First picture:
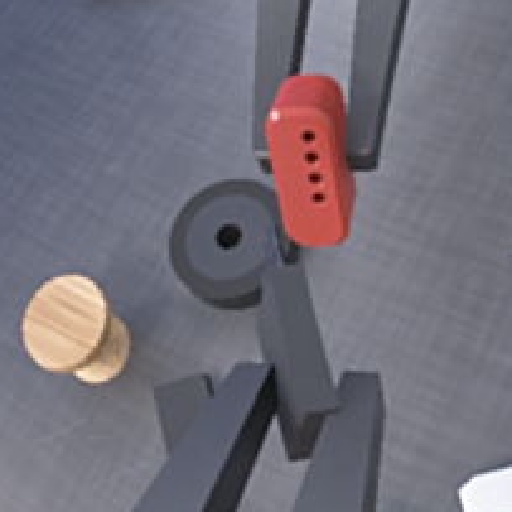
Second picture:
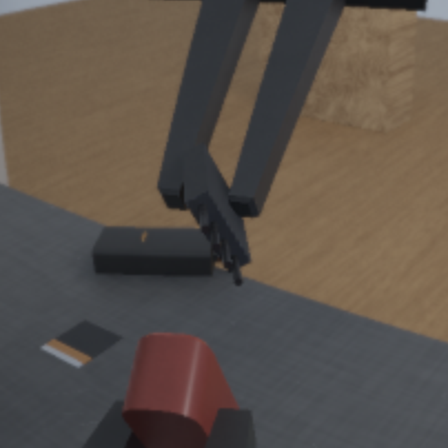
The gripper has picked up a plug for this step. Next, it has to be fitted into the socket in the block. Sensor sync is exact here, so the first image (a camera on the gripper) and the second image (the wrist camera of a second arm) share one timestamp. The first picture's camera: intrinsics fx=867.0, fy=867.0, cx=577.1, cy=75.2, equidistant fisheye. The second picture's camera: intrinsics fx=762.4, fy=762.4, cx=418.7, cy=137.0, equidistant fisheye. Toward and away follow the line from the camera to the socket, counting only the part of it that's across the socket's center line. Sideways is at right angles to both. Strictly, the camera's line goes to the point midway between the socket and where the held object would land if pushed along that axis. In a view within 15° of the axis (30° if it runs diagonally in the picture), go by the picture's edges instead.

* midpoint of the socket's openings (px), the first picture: (313, 169)
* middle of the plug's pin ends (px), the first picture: (267, 250)
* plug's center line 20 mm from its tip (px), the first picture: (289, 345)
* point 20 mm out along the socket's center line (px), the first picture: (297, 226)
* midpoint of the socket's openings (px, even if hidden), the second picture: (178, 365)
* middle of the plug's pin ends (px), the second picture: (221, 256)
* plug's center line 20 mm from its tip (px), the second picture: (216, 212)
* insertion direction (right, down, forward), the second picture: [0.00, 0.71, -0.70]
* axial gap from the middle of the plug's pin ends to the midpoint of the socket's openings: 27 mm
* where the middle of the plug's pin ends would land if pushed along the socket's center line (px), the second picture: (201, 368)
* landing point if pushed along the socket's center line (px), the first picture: (292, 171)
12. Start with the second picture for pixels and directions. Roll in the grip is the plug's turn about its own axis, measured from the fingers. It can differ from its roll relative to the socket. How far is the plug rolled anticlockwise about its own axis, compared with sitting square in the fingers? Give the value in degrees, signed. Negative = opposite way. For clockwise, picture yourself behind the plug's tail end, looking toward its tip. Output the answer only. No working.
-24
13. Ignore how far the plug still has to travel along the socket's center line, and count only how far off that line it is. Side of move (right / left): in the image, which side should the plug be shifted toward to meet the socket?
Left
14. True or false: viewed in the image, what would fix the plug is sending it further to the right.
False
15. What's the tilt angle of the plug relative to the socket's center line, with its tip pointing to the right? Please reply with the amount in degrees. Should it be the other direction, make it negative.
9
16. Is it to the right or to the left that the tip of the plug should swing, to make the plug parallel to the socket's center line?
left
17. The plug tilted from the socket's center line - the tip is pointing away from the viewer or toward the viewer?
toward
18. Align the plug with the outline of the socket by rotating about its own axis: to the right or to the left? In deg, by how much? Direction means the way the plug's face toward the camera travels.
18° right
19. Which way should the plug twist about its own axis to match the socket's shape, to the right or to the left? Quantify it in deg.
18° right
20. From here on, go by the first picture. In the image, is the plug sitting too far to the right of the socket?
No
